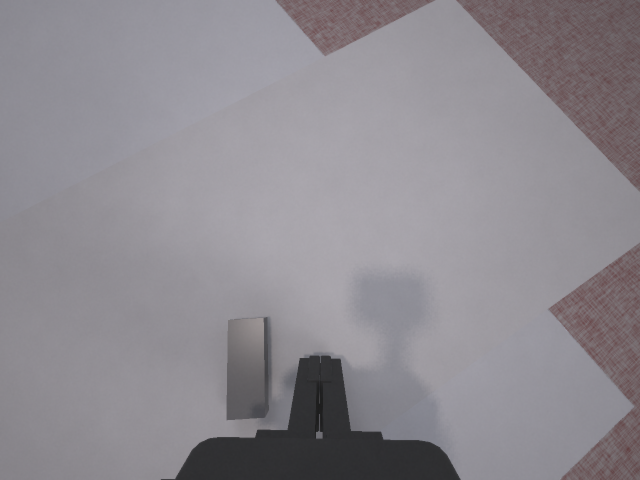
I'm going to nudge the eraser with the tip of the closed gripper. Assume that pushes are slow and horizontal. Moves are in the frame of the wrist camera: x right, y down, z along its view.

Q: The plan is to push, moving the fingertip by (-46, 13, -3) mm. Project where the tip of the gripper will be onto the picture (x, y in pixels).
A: (239, 403)

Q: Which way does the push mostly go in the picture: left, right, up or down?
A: left

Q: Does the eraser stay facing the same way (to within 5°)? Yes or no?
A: No
